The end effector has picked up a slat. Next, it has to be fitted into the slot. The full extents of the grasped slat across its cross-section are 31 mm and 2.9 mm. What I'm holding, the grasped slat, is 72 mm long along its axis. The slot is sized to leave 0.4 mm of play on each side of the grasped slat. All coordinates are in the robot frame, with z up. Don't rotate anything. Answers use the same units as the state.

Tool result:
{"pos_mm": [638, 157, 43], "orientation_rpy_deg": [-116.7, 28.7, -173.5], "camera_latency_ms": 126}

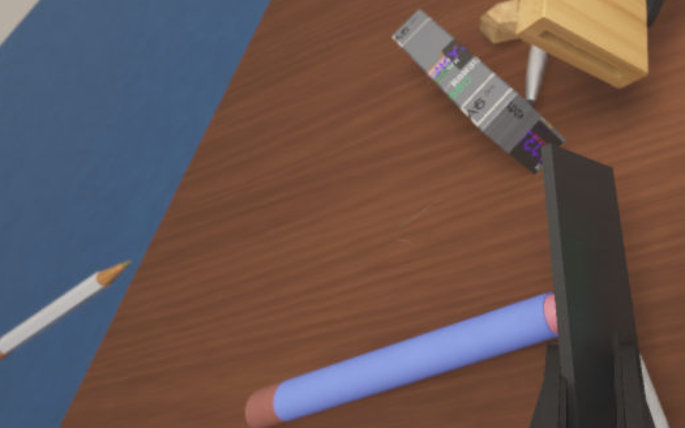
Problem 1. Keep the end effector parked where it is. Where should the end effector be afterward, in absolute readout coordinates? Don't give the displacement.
[638, 157, 43]
